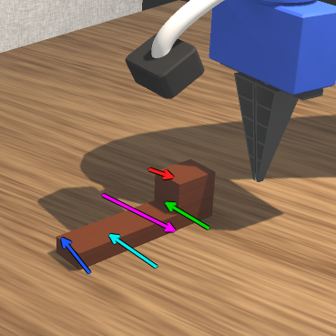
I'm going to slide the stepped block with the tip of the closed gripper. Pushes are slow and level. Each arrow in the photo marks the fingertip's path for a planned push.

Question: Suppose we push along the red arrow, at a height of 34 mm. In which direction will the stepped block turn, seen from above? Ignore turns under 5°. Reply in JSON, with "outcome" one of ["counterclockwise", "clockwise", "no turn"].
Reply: {"outcome": "clockwise"}
